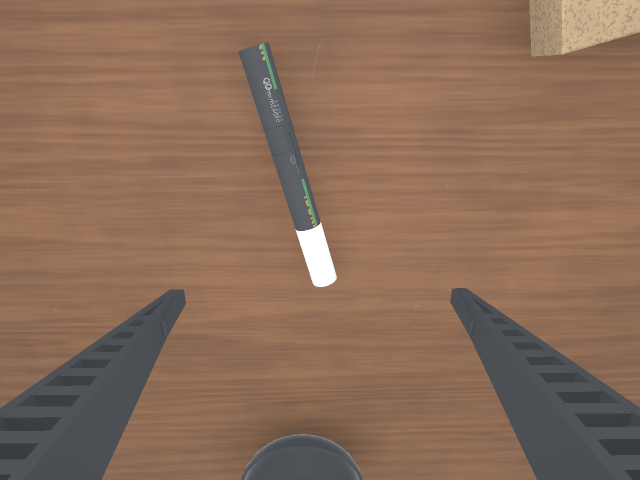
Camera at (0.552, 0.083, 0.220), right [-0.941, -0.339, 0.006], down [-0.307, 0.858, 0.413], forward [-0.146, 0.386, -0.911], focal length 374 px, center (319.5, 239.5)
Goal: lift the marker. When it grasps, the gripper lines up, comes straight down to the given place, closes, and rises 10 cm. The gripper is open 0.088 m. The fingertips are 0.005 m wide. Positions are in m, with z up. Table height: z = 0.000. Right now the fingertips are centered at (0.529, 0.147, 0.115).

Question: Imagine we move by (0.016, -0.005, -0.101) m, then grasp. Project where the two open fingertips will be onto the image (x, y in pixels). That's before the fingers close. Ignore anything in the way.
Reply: (215, 182) and (371, 181)

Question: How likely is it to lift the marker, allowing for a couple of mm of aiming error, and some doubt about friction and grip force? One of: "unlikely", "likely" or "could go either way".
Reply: unlikely
